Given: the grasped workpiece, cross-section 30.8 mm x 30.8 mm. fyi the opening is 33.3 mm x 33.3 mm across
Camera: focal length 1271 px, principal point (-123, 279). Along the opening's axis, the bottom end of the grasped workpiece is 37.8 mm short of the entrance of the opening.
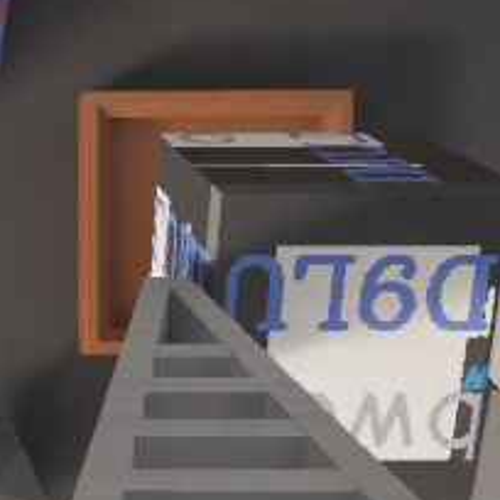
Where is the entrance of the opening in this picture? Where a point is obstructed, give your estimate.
(219, 221)
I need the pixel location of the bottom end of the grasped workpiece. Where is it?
(274, 254)
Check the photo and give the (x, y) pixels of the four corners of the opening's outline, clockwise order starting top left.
(110, 115), (328, 113), (329, 329), (111, 328)
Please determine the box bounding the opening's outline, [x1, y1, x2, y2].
[110, 113, 329, 329]
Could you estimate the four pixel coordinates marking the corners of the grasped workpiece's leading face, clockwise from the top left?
(165, 139), (405, 139), (378, 362), (151, 362)
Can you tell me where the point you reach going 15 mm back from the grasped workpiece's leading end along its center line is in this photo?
(312, 291)
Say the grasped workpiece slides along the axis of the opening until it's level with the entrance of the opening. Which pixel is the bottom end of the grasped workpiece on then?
(214, 264)
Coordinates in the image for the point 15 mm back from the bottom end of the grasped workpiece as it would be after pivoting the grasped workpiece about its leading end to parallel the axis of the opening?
(307, 248)
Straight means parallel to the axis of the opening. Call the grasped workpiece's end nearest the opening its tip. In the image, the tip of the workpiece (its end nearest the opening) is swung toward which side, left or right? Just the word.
left
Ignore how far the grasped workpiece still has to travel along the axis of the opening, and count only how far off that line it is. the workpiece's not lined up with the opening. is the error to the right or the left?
to the left
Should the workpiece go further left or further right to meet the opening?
right
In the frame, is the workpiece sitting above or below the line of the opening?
Below
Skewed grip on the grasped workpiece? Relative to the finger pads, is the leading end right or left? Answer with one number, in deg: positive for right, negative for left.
0
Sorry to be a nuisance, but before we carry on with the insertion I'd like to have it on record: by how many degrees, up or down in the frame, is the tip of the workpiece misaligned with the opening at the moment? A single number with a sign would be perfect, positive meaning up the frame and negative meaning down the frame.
+19°
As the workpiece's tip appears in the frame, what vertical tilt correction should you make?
Tip tilted down
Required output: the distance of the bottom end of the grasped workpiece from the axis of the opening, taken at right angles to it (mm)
6.7
